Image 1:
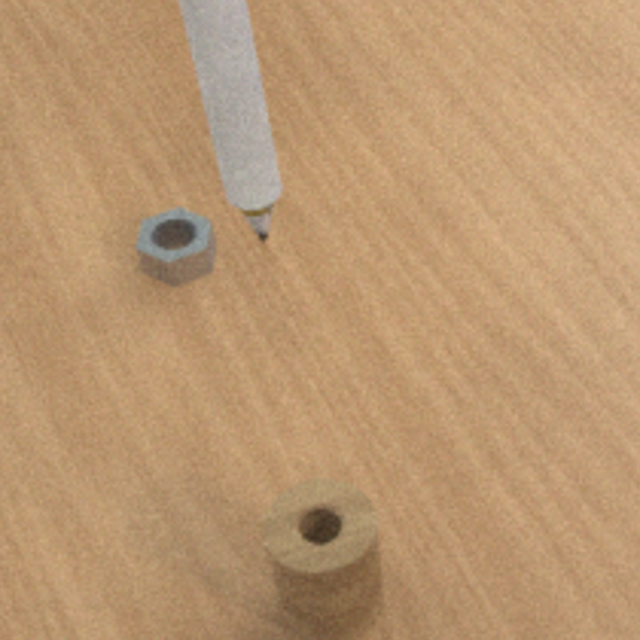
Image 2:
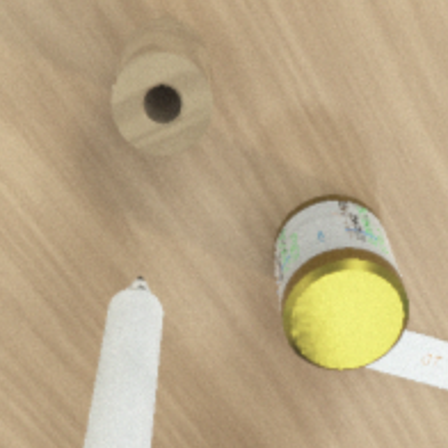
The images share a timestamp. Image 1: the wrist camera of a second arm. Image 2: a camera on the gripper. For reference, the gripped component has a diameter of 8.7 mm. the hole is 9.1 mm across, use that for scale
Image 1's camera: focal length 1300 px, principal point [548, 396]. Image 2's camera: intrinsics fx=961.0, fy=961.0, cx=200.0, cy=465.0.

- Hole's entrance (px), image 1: [320, 524]
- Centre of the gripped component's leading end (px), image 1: [264, 240]
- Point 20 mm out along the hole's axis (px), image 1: [311, 469]
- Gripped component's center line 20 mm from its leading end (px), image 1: [244, 146]
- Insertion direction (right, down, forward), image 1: [-0.04, 0.63, 0.78]
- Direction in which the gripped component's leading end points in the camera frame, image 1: [-0.02, 0.61, 0.80]
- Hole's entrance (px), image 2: [162, 105]
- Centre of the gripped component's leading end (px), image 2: [140, 278]
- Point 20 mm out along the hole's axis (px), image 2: [159, 135]
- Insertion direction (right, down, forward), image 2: [0.00, -0.62, 0.79]
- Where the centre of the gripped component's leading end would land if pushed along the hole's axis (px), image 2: [157, 110]
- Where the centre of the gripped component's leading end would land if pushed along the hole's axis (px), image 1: [314, 528]

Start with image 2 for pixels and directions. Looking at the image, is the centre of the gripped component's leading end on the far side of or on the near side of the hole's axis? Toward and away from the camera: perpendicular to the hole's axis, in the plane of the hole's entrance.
Far side

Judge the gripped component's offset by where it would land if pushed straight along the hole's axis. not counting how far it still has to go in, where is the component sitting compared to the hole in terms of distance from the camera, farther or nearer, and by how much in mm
farther, 1.3 mm

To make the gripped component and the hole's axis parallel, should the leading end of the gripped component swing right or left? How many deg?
1° left

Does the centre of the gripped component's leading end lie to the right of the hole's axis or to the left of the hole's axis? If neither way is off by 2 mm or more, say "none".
none

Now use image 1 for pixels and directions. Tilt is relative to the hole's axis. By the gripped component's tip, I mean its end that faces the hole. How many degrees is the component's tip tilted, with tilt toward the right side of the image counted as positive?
2°

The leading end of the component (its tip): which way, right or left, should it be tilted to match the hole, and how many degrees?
Left, 2°
